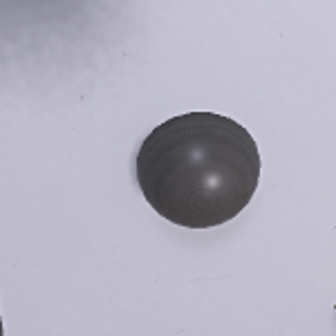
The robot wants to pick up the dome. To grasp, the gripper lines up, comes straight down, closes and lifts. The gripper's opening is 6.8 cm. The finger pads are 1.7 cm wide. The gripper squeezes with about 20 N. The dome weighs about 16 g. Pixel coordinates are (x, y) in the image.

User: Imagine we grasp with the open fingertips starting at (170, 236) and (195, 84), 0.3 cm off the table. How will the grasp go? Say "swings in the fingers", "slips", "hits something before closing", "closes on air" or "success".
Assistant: success
